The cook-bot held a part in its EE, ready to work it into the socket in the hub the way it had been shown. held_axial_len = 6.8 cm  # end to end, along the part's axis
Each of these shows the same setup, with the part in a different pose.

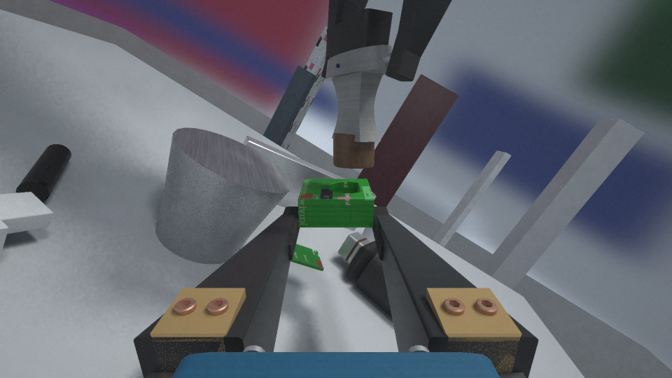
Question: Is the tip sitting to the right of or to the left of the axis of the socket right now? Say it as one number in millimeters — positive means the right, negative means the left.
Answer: +3.4
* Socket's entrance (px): (347, 186)

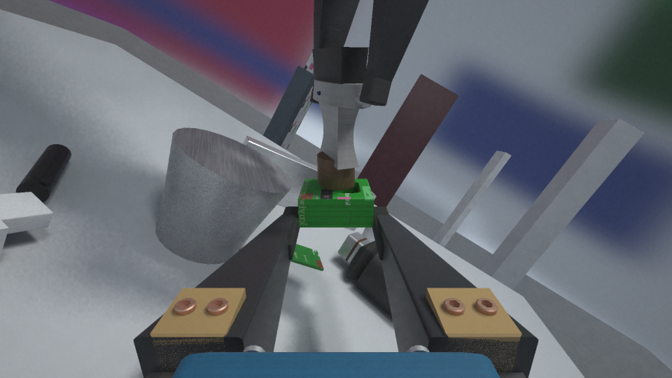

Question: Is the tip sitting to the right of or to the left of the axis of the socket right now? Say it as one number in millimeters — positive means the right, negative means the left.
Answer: -5.5
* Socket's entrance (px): (347, 186)

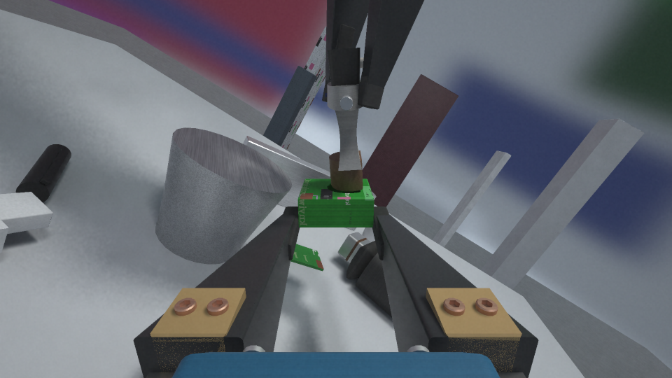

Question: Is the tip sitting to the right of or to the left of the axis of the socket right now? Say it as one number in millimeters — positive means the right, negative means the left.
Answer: +1.8
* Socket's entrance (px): (347, 186)

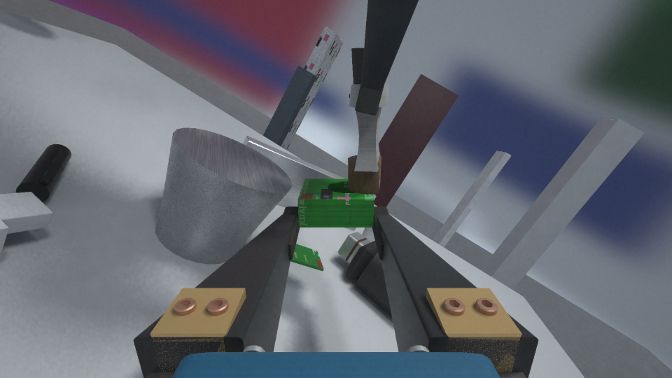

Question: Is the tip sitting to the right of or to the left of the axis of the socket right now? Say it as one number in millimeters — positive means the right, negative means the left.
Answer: +11.2
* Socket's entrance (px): (347, 186)

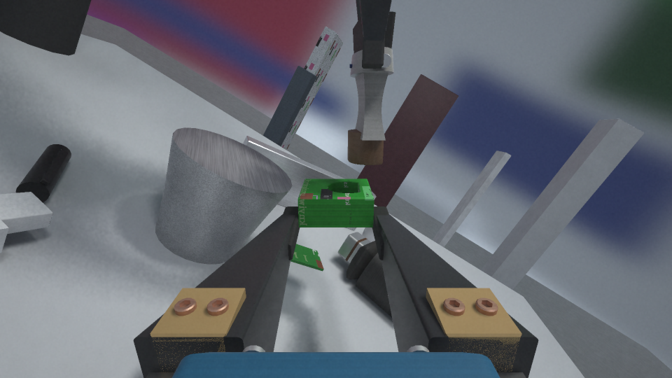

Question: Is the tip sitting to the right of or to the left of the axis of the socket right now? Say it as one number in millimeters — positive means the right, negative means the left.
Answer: +10.7
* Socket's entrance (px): (347, 186)

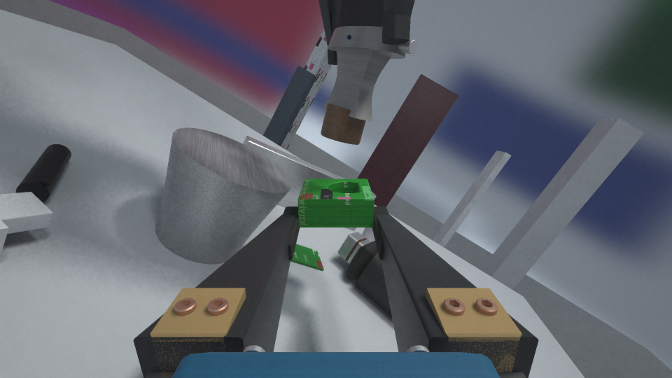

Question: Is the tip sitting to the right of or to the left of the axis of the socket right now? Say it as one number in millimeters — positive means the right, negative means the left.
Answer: -4.2
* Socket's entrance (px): (347, 186)

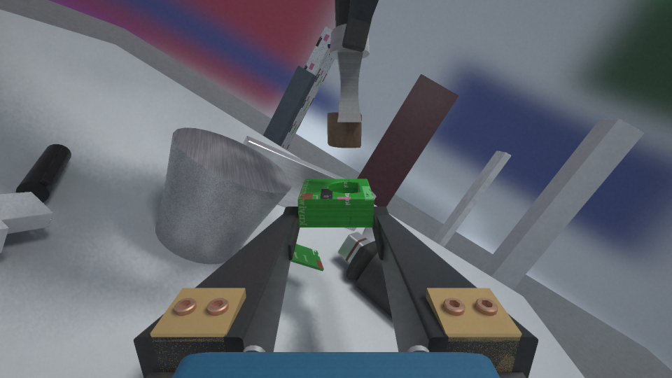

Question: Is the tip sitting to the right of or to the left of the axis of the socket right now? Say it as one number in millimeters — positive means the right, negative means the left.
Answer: 0.0
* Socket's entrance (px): (347, 186)

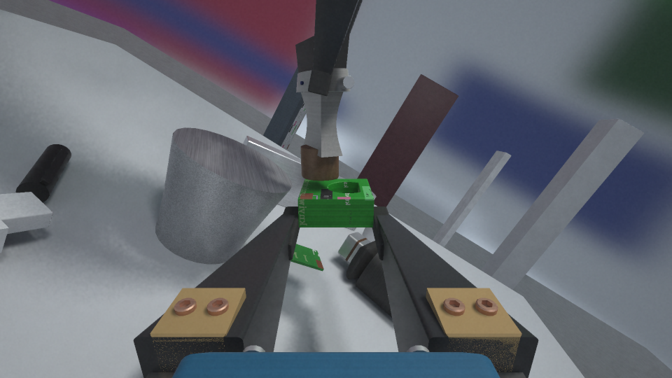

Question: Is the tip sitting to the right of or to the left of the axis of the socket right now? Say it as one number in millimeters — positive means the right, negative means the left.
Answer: -14.3
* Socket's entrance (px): (347, 186)
